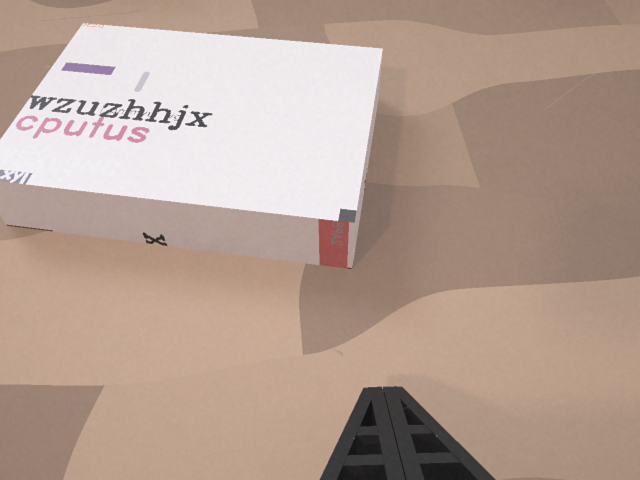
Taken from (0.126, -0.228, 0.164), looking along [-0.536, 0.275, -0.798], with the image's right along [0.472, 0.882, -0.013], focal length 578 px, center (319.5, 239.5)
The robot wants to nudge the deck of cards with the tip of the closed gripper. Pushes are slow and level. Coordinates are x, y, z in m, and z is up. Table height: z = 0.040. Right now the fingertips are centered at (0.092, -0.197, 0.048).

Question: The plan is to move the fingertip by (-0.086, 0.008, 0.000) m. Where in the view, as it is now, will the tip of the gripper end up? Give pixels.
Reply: (249, 140)

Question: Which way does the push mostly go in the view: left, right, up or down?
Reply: up

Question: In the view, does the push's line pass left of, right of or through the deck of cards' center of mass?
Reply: Right of it

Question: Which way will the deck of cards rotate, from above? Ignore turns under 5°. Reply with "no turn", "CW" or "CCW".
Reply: CCW
